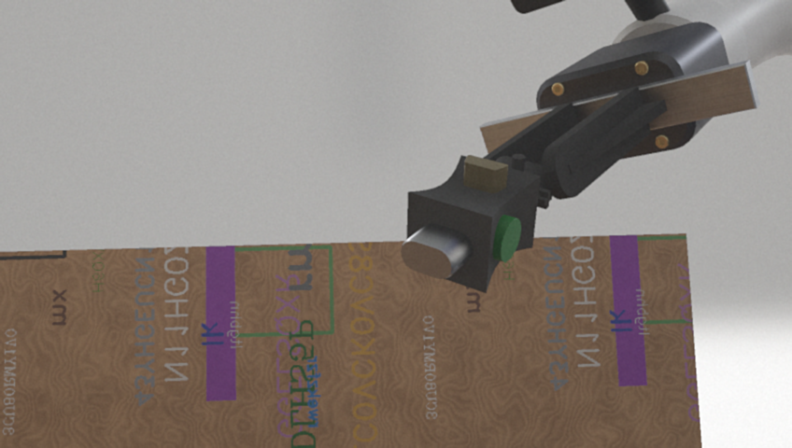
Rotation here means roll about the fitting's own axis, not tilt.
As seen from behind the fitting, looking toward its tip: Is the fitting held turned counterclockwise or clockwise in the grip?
counterclockwise
